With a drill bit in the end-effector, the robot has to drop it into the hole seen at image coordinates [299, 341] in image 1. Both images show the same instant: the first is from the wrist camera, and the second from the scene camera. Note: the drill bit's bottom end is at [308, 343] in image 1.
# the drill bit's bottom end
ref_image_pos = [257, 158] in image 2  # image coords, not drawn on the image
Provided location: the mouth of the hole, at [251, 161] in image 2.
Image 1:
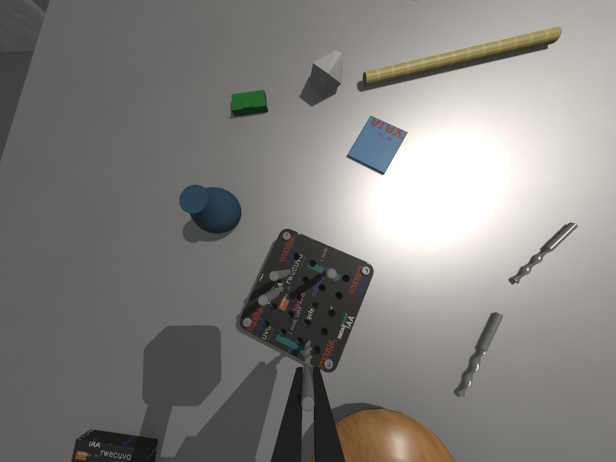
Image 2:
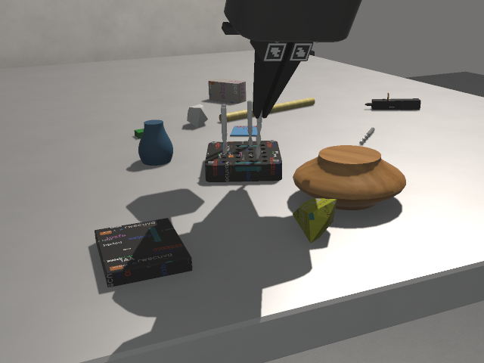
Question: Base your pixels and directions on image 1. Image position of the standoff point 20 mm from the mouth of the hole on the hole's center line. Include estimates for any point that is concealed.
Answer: [295, 354]

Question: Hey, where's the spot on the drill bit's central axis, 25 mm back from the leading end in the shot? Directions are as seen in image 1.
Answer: [308, 361]

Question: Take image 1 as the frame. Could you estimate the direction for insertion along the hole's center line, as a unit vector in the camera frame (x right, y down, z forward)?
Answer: [0.07, 0.16, 0.98]

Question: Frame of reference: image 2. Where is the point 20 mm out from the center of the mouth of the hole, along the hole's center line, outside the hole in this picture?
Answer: [251, 139]

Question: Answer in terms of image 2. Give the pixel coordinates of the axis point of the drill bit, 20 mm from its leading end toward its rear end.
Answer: [258, 136]

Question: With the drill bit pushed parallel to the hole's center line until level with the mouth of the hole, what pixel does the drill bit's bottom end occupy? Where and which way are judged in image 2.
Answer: [257, 160]

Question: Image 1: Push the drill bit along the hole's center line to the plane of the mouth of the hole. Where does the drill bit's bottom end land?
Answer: [308, 342]

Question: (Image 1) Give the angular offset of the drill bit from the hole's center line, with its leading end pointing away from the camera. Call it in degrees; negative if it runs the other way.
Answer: 1

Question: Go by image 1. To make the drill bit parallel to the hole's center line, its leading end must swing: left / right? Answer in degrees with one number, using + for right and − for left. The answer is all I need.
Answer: 4

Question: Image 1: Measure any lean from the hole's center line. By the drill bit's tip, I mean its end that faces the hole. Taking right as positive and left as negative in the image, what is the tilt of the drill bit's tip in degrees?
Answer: -4°
